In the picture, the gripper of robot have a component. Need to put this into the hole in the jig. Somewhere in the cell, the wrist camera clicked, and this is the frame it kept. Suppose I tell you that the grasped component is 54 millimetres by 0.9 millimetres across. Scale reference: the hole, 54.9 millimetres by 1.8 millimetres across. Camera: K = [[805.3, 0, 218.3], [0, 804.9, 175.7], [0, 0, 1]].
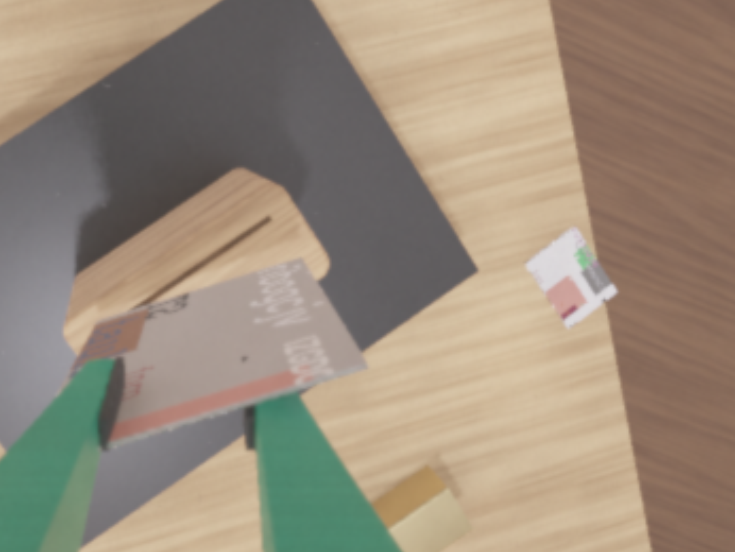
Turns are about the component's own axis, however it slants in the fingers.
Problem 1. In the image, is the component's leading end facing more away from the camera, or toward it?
away

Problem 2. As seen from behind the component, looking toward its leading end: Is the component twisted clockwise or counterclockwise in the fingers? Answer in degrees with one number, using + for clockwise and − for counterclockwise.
-17

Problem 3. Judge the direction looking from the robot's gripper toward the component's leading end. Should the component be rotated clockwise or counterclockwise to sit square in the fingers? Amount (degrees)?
clockwise, 17°
